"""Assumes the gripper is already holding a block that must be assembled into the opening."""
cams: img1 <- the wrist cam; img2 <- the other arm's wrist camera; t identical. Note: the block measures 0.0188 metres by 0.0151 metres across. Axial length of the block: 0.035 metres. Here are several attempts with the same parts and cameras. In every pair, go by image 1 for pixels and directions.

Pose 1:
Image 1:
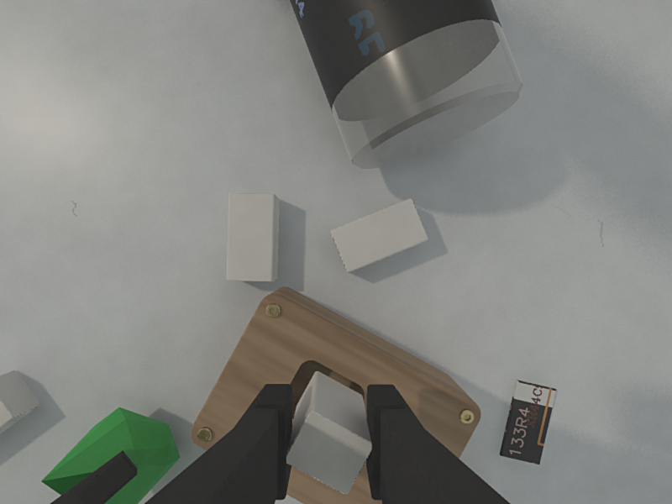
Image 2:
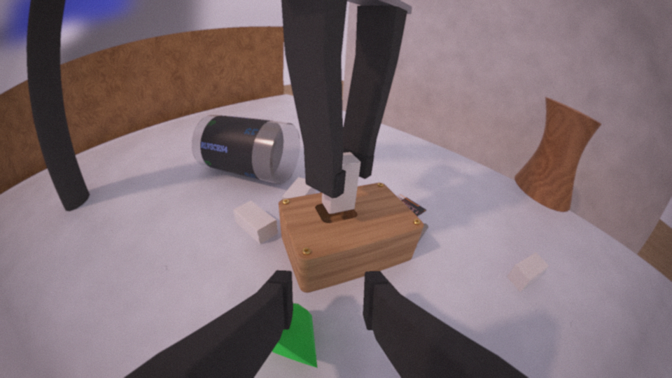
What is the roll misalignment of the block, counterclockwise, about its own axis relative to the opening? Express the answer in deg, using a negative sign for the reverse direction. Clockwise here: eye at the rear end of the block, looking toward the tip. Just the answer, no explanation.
0
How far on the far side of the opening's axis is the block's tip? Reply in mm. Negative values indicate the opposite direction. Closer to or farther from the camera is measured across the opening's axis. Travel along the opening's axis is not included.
-1
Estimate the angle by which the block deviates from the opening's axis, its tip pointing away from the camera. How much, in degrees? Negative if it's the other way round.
0
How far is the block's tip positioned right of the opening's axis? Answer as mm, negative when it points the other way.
+2

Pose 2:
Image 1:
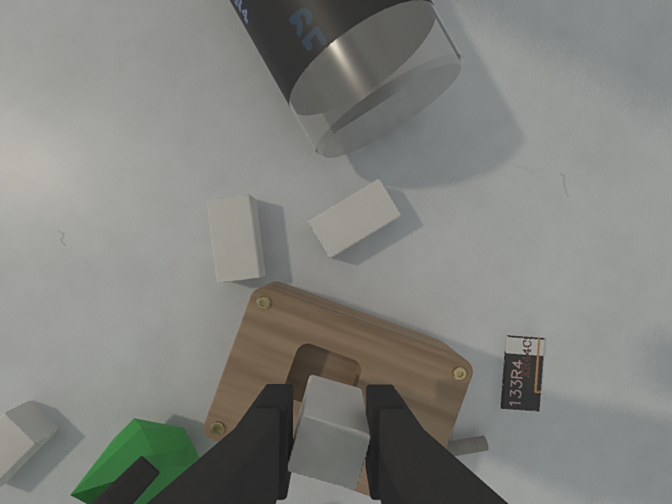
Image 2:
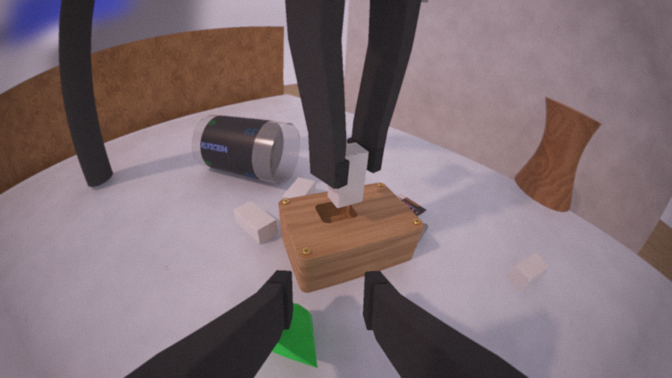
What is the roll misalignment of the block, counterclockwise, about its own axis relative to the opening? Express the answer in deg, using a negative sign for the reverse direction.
+4
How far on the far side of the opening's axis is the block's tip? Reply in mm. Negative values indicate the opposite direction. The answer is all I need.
+4
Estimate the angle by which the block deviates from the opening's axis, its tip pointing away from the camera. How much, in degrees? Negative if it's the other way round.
0
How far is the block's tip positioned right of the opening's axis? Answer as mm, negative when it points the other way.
+3

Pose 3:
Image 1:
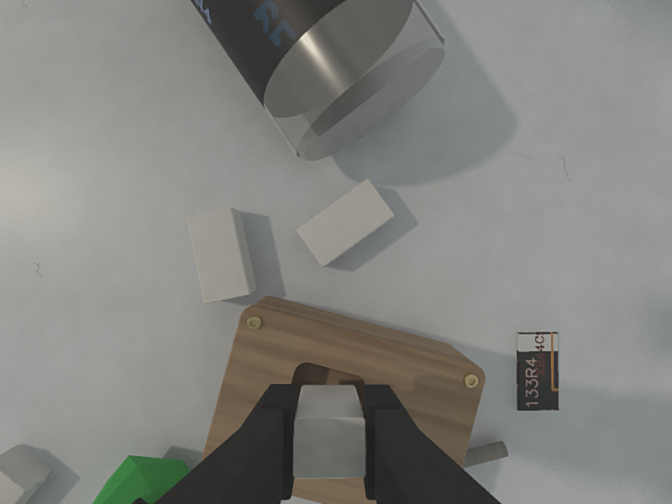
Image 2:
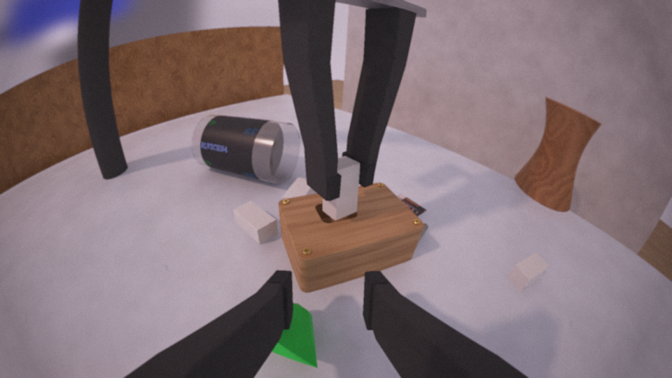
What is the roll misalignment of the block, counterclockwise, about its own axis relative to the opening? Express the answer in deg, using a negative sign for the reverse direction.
+15
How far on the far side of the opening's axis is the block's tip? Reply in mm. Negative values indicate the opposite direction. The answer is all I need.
+2
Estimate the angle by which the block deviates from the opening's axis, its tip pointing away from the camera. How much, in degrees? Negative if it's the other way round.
+5
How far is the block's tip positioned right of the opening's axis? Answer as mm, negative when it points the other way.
+1
